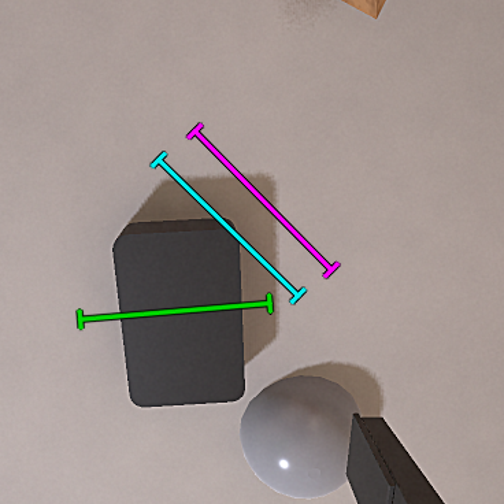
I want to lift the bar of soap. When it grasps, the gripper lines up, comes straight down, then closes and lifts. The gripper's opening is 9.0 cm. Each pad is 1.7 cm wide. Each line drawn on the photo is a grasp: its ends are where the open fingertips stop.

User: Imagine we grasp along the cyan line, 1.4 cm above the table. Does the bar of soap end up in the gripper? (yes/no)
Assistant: no
